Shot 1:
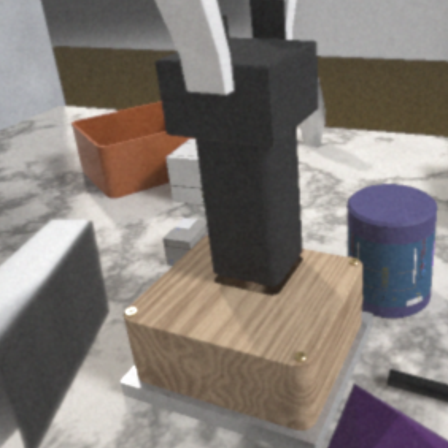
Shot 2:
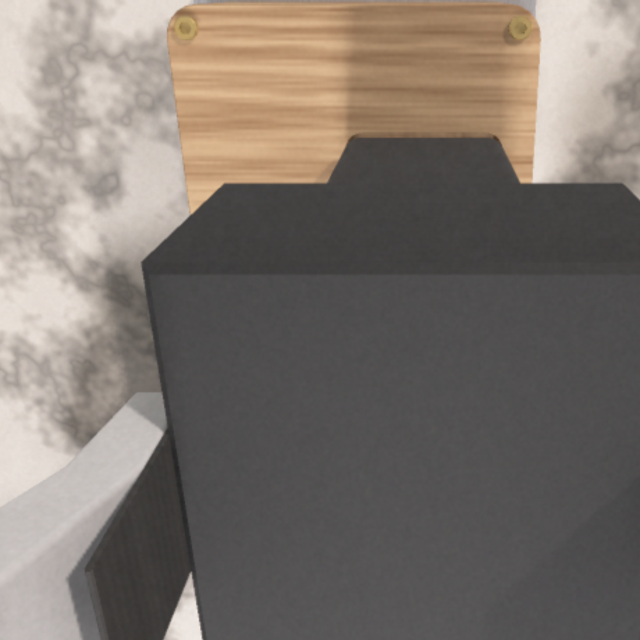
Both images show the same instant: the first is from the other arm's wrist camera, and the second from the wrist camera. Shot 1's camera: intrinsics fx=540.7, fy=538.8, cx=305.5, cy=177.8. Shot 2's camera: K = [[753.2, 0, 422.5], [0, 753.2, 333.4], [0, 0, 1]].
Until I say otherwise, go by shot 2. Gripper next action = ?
It's lined up and straight, so slide it straight in.
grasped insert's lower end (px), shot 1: (259, 260)
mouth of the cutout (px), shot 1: (259, 269)
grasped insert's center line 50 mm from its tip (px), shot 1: (252, 183)
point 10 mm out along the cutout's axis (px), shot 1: (258, 254)
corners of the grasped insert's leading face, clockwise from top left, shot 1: (244, 236), (305, 248), (276, 287), (209, 273)
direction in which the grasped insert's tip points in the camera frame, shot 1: [0.04, 0.90, 0.42]
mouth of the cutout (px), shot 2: (423, 210)
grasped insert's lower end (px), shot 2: (423, 216)
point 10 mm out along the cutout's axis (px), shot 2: (423, 220)
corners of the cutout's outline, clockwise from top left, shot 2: (344, 132), (503, 132), (497, 282), (350, 282)
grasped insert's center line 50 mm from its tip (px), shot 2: (423, 282)
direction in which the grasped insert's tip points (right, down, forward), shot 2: [0.00, -0.41, 0.91]
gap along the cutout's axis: 6.2 mm
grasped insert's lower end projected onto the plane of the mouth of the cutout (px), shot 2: (423, 210)
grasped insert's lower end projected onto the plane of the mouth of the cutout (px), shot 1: (259, 269)
